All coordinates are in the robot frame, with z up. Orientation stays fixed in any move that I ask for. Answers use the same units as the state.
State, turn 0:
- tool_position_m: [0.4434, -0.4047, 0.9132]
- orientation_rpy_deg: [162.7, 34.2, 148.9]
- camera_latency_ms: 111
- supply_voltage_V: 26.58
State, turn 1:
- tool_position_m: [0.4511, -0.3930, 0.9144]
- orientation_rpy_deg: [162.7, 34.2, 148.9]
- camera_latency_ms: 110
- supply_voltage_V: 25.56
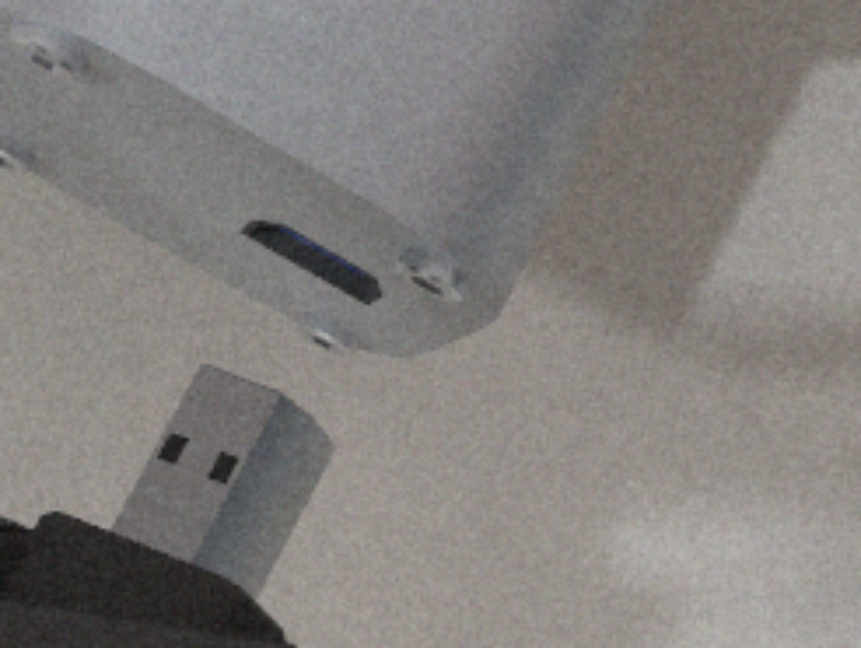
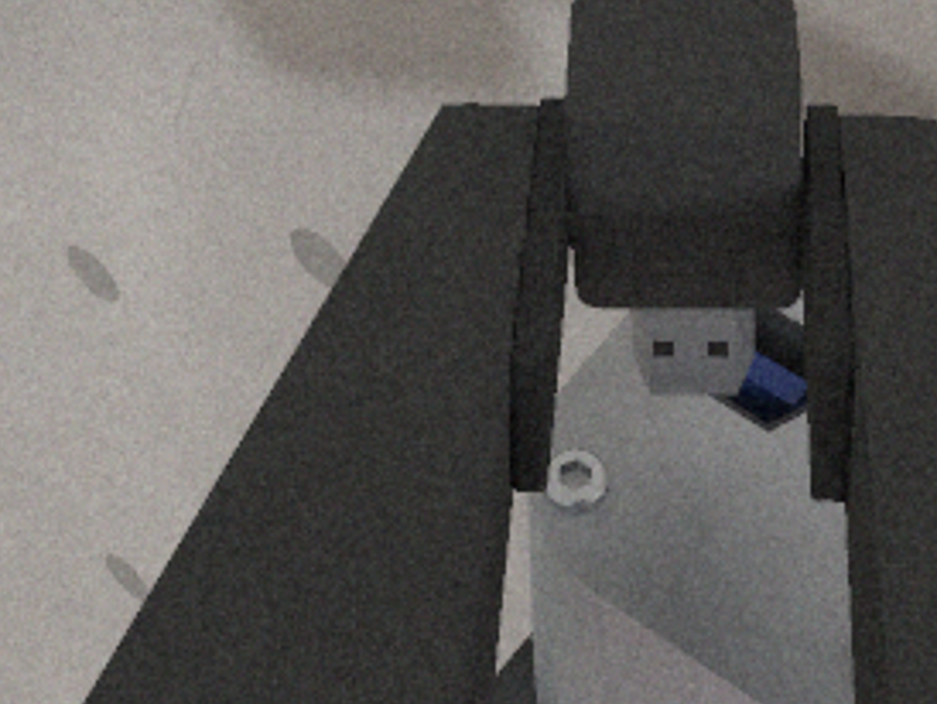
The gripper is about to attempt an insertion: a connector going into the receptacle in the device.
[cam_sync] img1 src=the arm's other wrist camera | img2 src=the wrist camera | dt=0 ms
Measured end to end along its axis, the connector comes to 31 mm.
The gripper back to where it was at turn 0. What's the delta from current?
[-0.0077, -0.0117, -0.0012]
